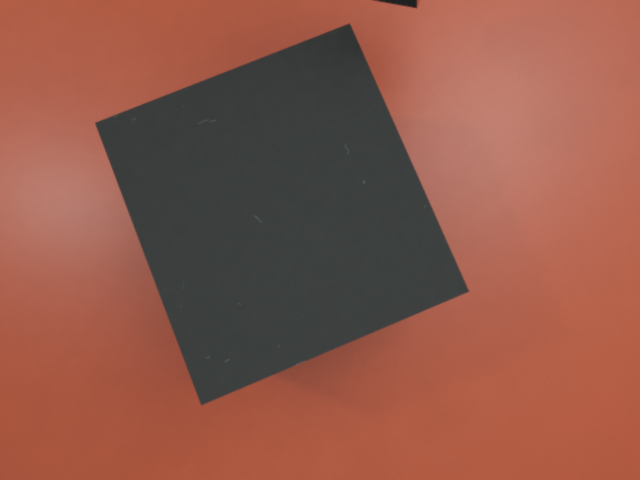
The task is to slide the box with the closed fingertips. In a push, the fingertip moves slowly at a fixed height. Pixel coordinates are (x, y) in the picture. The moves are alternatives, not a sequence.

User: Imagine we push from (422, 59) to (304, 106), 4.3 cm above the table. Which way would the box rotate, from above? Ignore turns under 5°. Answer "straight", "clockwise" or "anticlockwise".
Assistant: anticlockwise

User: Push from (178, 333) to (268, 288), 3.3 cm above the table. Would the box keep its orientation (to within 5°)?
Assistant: No.

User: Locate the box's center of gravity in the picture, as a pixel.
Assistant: (286, 221)
